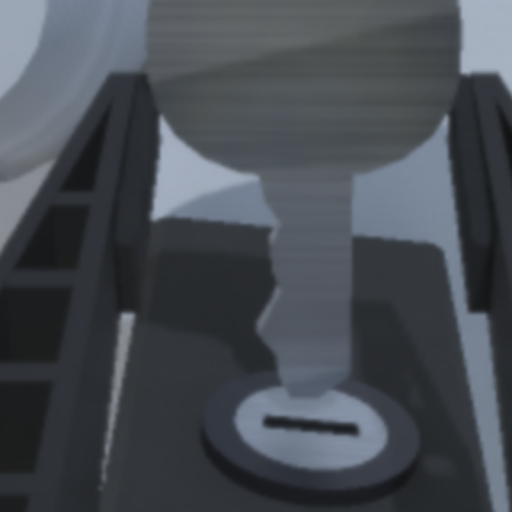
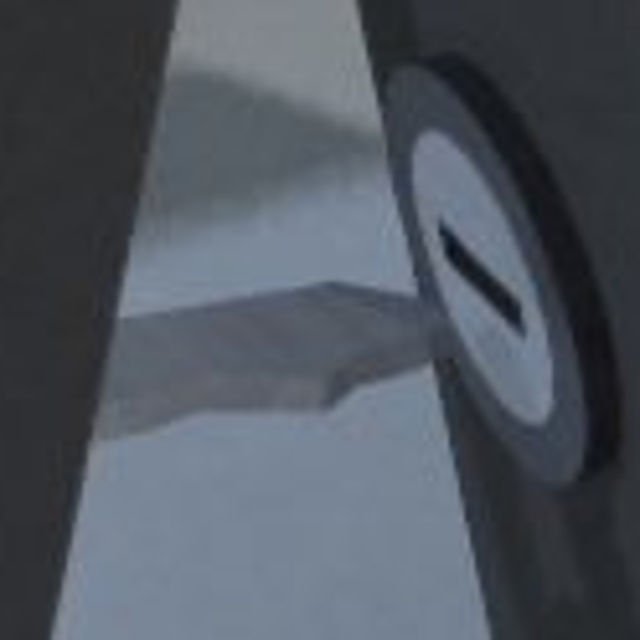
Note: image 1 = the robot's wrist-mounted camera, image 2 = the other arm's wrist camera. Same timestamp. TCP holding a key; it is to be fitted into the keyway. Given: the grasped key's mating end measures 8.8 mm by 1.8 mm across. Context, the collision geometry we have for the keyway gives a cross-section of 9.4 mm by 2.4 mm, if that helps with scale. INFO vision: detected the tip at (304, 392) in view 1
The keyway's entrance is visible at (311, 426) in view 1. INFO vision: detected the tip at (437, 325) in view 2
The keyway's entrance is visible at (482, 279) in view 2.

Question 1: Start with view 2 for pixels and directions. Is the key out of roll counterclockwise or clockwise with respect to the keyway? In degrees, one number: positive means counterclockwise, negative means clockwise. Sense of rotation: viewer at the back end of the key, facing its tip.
0
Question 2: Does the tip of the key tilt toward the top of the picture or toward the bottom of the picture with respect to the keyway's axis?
down
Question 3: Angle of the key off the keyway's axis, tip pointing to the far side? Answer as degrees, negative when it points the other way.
13
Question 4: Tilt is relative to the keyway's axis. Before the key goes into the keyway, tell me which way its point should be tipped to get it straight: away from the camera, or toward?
Toward
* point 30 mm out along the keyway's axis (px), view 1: (347, 138)
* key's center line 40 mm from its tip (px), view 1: (304, 45)
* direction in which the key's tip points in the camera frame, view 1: [0.00, 0.89, 0.46]
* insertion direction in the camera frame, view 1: [-0.11, 0.97, 0.22]
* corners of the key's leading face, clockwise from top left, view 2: (423, 297), (452, 319), (450, 354), (421, 331)
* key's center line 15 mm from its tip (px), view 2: (141, 380)
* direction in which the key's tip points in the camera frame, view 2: [0.77, -0.24, 0.59]
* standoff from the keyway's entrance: 3.0 mm
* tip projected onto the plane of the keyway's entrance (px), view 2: (494, 304)
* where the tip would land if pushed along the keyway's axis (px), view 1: (300, 420)
